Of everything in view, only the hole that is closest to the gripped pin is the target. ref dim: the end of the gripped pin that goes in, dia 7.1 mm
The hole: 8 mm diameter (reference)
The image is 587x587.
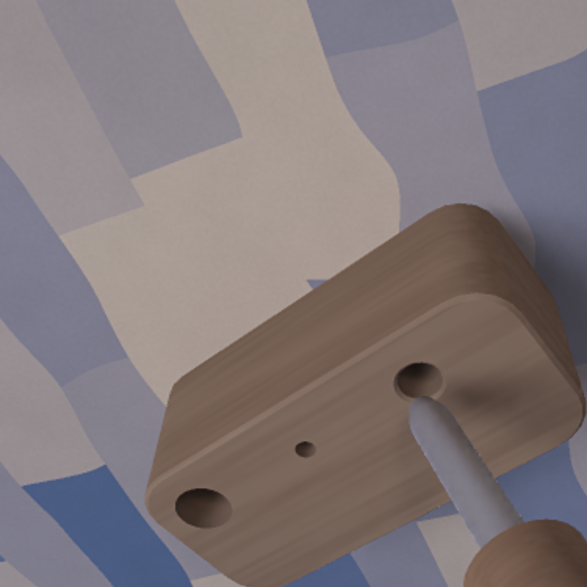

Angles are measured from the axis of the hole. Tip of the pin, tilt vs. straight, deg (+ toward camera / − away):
-6°
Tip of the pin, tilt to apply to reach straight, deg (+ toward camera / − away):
6°
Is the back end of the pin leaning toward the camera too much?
Yes
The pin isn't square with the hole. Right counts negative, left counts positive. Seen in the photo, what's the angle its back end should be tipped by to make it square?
16°
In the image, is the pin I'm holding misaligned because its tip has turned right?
No
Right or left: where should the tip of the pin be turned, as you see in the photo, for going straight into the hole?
right
